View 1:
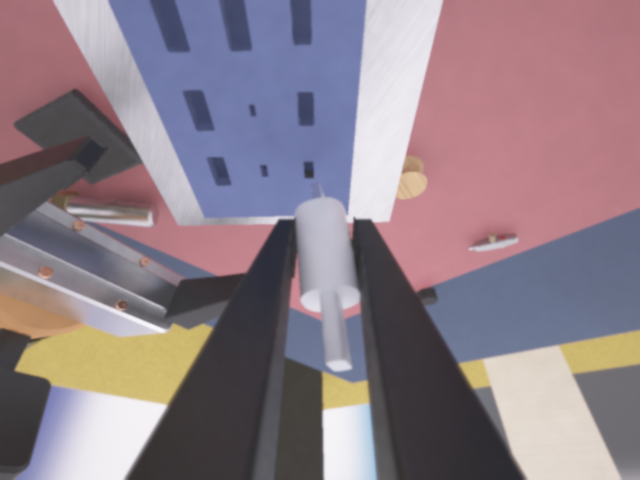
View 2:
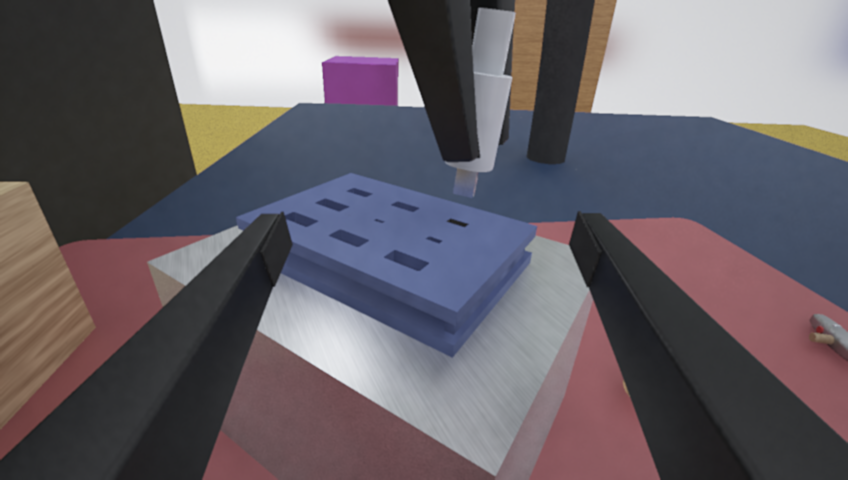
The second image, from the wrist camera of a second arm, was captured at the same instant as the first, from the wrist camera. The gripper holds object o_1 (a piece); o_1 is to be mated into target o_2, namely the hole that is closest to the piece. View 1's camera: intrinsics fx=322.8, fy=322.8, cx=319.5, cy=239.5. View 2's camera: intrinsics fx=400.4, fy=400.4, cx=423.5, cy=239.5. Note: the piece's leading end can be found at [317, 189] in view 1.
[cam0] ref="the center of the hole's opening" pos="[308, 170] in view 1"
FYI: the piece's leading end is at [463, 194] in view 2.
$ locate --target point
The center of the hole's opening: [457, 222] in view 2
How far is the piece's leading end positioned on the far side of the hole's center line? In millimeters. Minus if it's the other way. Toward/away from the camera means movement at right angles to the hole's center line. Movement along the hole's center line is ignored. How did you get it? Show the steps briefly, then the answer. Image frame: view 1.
View 1: tip at [317, 189], hole at [308, 170]
View 2: tip at [463, 194], hole at [457, 222]
Let g be the gap along the axis, d the offset away from view 1's camera, and s the offset to the right in view 1
s ≈ 3.0 mm
In view 1 it looks 6.3 mm out along the axis: 0.65 g + 0.76 d - 0.01 s = 6.3
In view 2 it looks 10.1 mm out along the axis: 0.9 g - 0.21 d + 0.39 s = 10.1
Solving: g = 9.9 mm, d = -0.1 mm
Answer: -0.1
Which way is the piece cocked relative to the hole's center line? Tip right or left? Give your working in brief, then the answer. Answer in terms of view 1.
Tip at [317, 189]
50 mm back along its center line: [335, 336]
If it were straight, that would be at [319, 333]
The difference has a component of 16.4 px right
At about 4.06 px/mm, that's 16.4 / 4.06 = 4.0 mm
Its back end leans asin(4.0 / 50) = 5° that way, so its tip points left
Answer: left
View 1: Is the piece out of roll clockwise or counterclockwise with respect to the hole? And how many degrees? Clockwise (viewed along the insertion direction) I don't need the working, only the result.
counterclockwise, 15 degrees
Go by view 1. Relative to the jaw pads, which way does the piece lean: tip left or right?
left
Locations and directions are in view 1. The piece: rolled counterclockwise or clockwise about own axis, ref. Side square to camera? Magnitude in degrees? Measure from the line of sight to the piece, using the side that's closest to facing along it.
counterclockwise, 11 degrees
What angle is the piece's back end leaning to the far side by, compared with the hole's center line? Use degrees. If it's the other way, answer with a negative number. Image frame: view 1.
3
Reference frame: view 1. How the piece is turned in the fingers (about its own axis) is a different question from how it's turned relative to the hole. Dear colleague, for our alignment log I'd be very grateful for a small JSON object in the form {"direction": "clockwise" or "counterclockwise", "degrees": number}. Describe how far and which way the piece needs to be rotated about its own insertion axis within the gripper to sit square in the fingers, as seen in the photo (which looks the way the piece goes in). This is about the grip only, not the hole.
{"direction": "clockwise", "degrees": 14}
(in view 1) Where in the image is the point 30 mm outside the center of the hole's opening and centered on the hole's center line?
[308, 236]
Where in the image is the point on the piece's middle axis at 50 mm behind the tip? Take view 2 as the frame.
[492, 37]
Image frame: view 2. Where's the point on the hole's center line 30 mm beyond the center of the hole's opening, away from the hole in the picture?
[464, 139]
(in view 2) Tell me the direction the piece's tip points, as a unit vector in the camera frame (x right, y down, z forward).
[-0.13, 0.89, 0.45]
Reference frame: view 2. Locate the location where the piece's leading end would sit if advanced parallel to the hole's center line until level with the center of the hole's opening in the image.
[461, 219]
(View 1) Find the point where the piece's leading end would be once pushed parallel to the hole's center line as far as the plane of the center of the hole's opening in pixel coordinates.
[317, 169]
